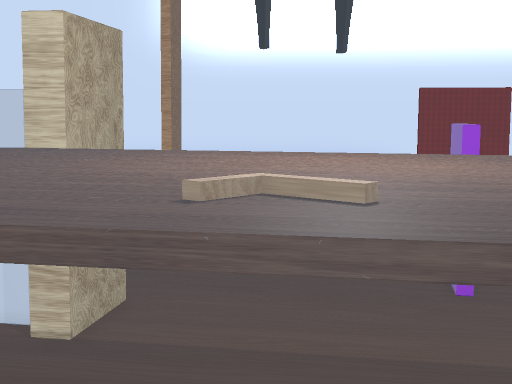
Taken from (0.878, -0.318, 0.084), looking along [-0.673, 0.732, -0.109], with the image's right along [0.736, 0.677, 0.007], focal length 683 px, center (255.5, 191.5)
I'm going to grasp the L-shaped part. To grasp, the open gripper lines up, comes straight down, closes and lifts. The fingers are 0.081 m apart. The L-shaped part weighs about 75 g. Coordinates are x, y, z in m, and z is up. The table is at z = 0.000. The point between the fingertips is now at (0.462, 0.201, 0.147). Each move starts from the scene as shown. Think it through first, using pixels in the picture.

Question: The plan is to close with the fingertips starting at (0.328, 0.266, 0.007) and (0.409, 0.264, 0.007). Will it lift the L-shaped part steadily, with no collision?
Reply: Open fingertips: (248, 182) and (300, 187)
Their height above the table: 0.007 m
Way in: a finger hits the L-shaped part at (301, 176).
Answer: No.

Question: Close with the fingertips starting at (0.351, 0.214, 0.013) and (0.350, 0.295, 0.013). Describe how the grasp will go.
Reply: Open fingertips: (230, 181) and (278, 176)
Their height above the table: 0.013 m
Way in: a finger hits the L-shaped part at (234, 176).
Answer: A finger hits the L-shaped part on the way in.
